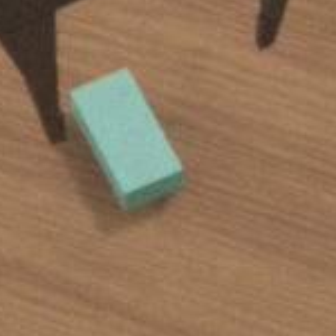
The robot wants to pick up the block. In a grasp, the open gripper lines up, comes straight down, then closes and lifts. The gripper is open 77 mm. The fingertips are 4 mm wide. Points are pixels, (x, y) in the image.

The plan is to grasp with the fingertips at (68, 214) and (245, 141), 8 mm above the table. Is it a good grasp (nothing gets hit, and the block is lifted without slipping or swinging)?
Yes
